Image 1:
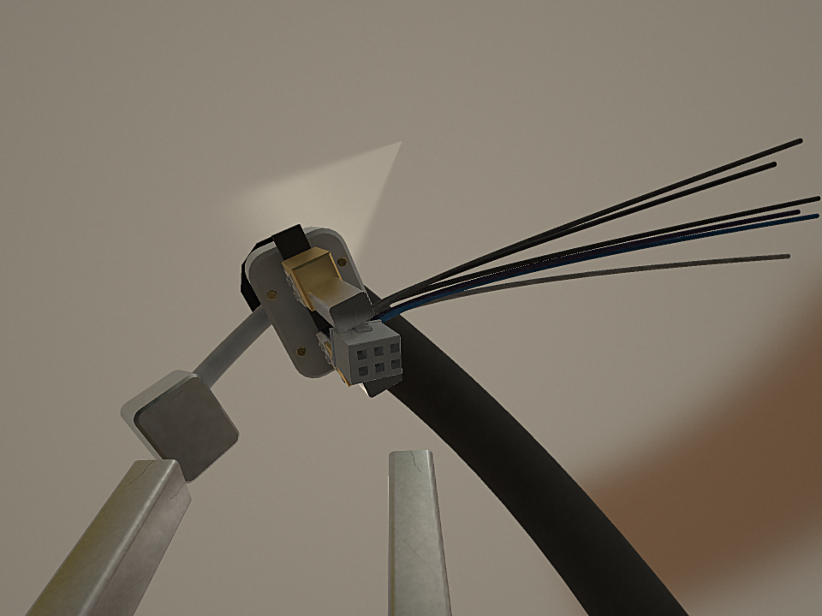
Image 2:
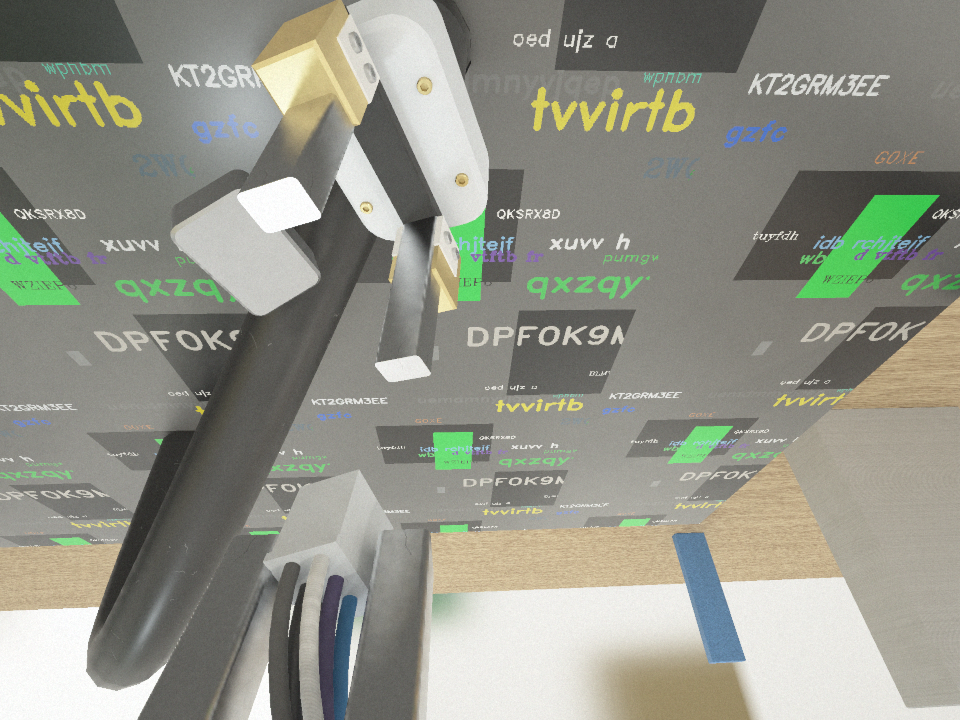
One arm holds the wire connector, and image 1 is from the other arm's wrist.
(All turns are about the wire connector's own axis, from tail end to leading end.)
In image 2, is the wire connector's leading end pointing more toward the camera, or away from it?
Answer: Away

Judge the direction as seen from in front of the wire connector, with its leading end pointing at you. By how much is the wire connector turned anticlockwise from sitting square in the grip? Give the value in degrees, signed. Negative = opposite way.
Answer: -18.6

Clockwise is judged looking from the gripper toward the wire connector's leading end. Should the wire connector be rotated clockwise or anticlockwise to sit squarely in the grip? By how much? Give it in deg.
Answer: Clockwise, 18.6 degrees

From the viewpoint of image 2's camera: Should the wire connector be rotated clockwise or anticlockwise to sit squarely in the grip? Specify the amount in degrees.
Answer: Clockwise, 18.6 degrees

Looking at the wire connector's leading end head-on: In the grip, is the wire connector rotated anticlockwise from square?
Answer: No
